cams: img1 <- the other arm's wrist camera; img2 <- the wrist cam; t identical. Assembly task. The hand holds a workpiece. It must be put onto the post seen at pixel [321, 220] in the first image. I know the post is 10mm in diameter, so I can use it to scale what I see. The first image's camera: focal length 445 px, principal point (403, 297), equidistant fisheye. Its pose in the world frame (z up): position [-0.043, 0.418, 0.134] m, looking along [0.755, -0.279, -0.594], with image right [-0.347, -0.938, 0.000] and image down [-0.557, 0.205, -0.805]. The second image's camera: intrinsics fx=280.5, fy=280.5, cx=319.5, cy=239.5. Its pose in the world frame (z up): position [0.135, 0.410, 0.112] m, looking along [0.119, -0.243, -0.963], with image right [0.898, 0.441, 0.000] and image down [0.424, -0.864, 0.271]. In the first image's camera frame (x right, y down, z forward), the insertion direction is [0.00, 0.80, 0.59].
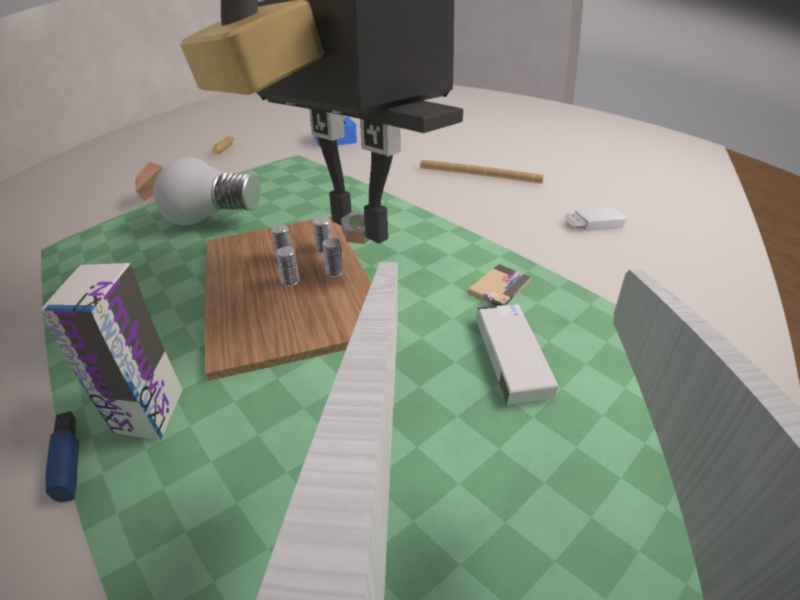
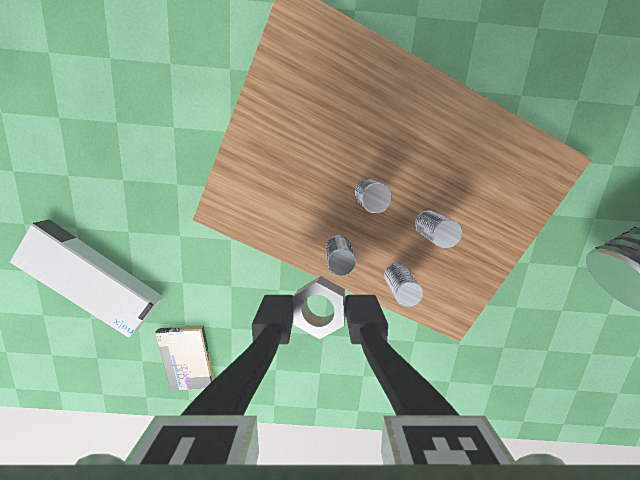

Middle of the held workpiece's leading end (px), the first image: (359, 233)
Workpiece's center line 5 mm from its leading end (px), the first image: (358, 226)
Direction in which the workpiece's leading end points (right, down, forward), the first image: [-0.02, 0.65, 0.76]
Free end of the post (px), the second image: (409, 294)
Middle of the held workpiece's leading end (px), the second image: (322, 301)
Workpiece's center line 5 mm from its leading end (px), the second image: (319, 307)
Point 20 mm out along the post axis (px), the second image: (431, 327)
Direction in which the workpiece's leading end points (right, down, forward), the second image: [0.16, -0.12, 0.98]
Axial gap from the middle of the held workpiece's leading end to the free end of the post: 2.1 mm
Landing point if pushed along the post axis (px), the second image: (322, 299)
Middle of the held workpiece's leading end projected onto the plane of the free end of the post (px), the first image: (359, 236)
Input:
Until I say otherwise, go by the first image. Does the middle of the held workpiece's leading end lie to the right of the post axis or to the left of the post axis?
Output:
Right
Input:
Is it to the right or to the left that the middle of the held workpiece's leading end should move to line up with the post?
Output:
Left
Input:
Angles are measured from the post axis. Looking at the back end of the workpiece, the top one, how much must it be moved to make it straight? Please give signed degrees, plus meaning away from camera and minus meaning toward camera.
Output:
+12.8°
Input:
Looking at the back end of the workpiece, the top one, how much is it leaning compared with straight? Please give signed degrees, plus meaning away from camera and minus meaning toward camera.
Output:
-12.8°
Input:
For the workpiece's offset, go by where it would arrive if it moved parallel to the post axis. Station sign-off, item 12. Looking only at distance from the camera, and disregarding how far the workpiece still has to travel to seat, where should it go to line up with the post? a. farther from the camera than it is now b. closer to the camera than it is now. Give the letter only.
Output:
a
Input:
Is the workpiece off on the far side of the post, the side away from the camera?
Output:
No
